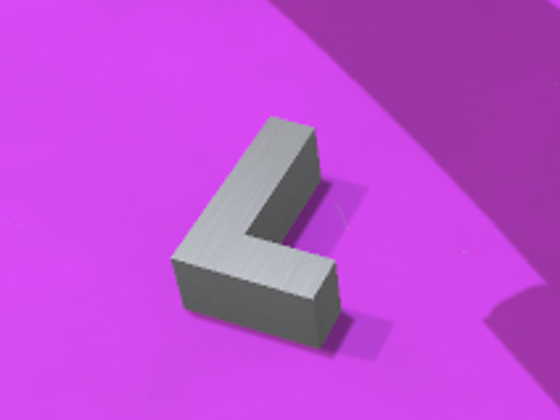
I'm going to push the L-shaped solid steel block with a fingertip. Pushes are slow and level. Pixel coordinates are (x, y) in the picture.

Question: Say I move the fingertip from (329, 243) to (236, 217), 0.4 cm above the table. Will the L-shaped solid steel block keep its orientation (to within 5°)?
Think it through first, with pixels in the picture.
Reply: In the picture, it goes mostly left.
The center of mass is at (260, 238). Projected to the push's height, it's at (263, 255).
The push's line passes above the center of mass.
Pushing left, above the center of mass, turns it counterclockwise.
Answer: No.
